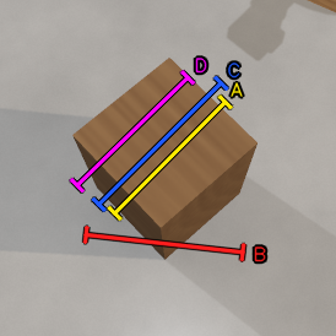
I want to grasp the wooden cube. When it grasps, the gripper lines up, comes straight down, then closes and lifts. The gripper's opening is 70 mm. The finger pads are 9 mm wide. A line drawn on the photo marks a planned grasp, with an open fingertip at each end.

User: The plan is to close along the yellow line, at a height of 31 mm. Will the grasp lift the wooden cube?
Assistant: Yes.
